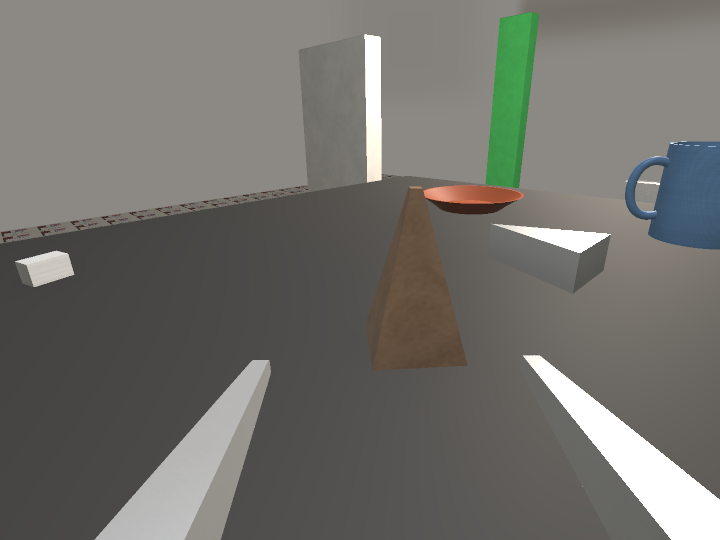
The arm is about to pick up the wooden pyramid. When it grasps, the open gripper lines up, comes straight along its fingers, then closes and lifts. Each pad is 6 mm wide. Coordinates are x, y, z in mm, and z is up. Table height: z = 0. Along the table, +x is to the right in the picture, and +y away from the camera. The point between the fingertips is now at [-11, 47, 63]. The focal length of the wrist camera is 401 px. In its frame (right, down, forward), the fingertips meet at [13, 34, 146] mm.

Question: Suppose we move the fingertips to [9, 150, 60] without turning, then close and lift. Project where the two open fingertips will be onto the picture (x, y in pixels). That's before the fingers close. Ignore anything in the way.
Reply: [339, 270] and [489, 267]

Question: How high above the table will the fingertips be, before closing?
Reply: 60 mm

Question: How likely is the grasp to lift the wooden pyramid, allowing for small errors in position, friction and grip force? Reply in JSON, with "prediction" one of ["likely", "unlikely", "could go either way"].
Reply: {"prediction": "could go either way"}
